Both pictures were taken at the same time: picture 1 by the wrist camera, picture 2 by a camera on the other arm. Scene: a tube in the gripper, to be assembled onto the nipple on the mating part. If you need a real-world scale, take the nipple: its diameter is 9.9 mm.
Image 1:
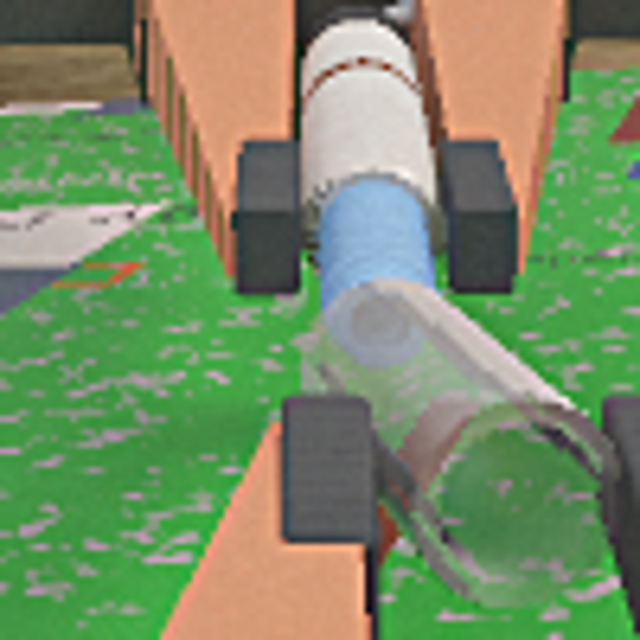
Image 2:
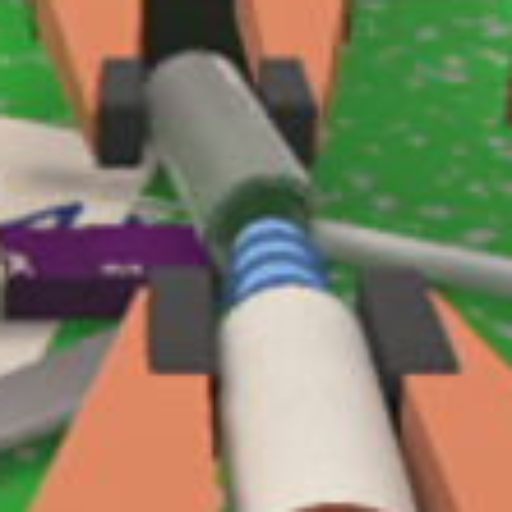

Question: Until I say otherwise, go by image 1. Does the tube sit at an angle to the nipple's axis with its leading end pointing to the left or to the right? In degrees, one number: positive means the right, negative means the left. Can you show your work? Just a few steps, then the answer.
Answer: Leading end at (383, 362)
30 mm back along its center line: (500, 484)
If it were straight, that would be at (400, 546)
The difference has a component of 105.3 px to the right
At about 16.05 px/mm, that's 105.3 / 16.05 = 6.6 mm
Its back end leans asin(6.6 / 30) = 13° that way, so its leading end points to the left
Answer: -13
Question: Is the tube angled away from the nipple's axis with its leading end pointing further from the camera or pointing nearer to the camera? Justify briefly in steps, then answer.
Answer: Leading end at (383, 362)
30 mm back along its center line: (500, 484)
If it were straight, that would be at (400, 546)
The difference has a component of 45.9 px nearer to the camera
At about 14.29 px/mm, that's 45.9 / 14.29 = 3.2 mm
Its back end leans asin(3.2 / 30) = 6° that way, so its leading end points further from the camera
Answer: further
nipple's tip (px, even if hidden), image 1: (380, 324)
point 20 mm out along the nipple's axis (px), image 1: (389, 427)
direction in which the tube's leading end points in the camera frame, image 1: [-0.19, -0.26, 0.95]
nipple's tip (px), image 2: (270, 255)
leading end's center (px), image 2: (265, 228)
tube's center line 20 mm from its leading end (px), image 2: (219, 148)
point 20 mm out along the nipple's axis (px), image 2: (258, 188)
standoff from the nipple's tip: 7.8 mm
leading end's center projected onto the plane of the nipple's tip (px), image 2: (270, 256)
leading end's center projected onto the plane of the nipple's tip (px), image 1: (380, 325)
